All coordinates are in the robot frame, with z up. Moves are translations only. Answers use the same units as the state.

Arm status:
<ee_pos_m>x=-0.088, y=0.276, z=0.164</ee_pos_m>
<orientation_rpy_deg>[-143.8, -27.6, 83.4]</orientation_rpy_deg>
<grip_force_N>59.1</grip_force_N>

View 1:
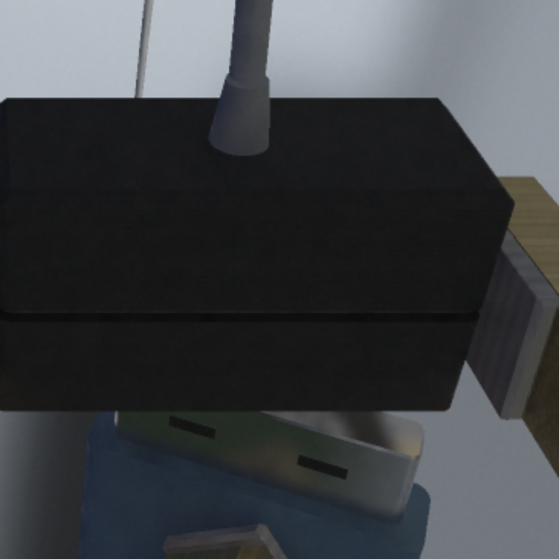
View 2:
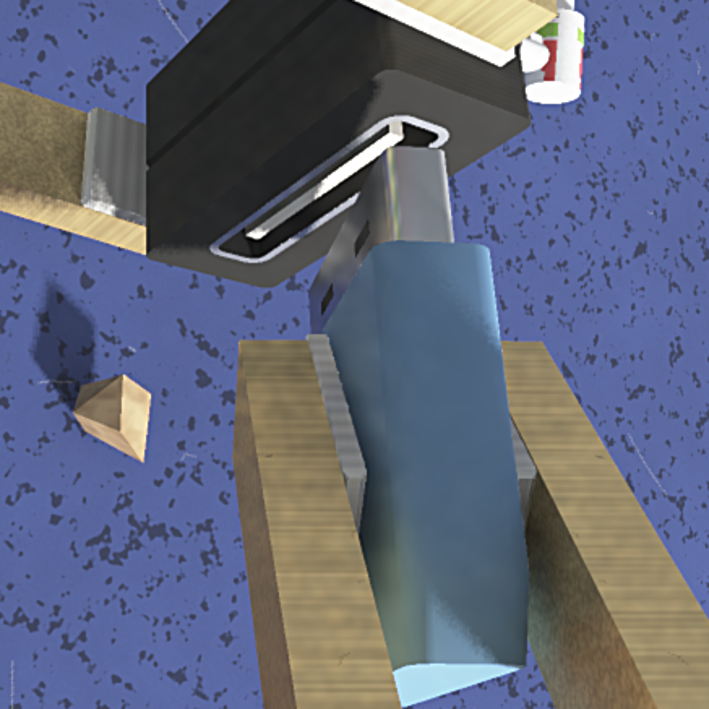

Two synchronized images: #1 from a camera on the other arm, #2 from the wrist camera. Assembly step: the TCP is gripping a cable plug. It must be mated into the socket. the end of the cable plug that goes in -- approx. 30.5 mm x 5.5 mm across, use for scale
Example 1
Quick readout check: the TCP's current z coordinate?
0.164 m
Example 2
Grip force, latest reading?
59.1 N
